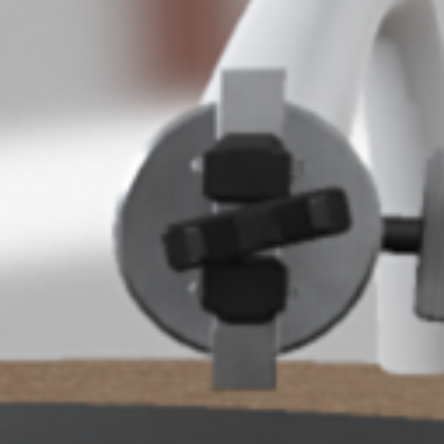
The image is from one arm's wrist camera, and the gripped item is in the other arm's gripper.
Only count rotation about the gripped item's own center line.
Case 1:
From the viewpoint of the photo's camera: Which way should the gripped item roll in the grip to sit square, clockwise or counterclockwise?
clockwise
